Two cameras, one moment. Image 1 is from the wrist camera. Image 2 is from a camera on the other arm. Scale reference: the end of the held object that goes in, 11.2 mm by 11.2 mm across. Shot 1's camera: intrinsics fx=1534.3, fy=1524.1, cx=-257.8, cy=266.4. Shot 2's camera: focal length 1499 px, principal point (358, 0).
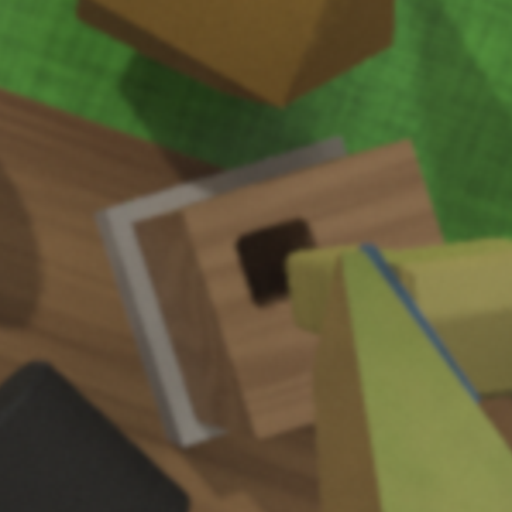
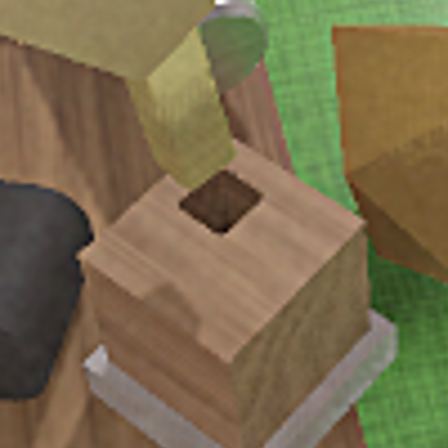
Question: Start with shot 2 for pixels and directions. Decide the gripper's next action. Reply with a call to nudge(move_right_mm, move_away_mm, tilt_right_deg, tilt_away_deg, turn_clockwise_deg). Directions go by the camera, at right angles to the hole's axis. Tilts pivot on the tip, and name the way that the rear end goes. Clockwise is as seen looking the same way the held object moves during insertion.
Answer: nudge(3.0, 2.7, 6, 0, -10)
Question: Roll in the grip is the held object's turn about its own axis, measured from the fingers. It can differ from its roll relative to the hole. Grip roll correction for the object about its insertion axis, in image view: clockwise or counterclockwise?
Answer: clockwise
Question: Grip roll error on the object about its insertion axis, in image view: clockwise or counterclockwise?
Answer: counterclockwise
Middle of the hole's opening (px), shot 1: (282, 263)
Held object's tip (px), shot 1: (330, 287)
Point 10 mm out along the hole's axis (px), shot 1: (304, 261)
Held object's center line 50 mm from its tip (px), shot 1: (473, 324)
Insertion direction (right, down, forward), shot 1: [0.03, 0.02, 1.00]
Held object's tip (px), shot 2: (195, 156)
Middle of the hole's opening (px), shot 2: (219, 199)
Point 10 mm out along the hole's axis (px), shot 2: (214, 164)
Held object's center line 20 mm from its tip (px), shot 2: (169, 80)
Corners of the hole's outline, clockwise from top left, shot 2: (174, 204), (217, 164), (265, 194), (221, 236)
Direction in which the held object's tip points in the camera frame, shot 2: [0.13, 0.69, 0.71]
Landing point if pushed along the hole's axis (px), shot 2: (205, 214)
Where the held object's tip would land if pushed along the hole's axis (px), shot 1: (291, 288)
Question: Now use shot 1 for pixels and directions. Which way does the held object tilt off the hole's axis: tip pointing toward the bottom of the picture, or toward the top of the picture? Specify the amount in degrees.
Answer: Up, 5 degrees
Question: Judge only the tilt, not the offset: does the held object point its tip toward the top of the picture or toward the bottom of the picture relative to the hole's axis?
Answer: Up
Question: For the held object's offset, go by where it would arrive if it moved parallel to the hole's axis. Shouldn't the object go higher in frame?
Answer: Yes
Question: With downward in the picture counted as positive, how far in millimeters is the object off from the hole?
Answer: +3.8 mm
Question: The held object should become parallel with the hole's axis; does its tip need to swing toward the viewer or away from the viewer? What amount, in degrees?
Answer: Toward, 3 degrees
